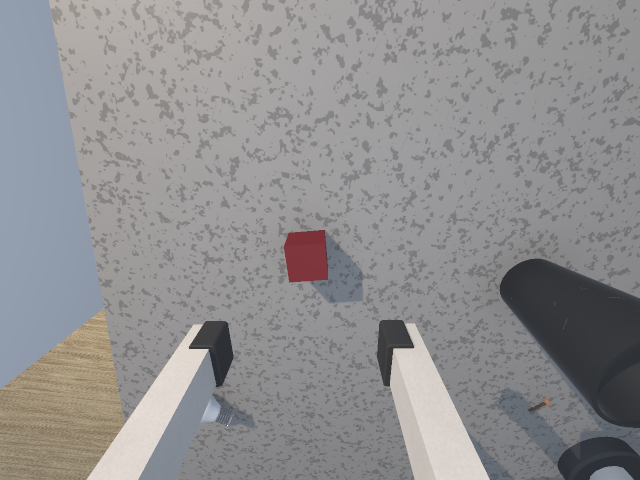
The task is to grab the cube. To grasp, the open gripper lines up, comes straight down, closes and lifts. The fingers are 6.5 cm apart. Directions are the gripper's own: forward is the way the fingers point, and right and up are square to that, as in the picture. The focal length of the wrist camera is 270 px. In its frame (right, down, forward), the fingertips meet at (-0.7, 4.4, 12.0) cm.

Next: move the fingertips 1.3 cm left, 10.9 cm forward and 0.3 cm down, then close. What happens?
It's held firmly, and lifts cleanly.
